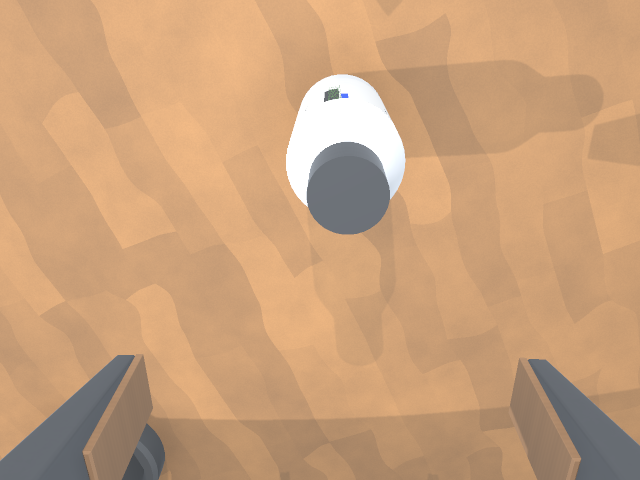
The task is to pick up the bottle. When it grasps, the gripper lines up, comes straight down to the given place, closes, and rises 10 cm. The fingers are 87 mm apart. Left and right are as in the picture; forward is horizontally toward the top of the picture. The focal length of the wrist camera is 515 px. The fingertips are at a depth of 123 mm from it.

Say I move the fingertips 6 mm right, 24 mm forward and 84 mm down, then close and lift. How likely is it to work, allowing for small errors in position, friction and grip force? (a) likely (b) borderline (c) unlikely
a
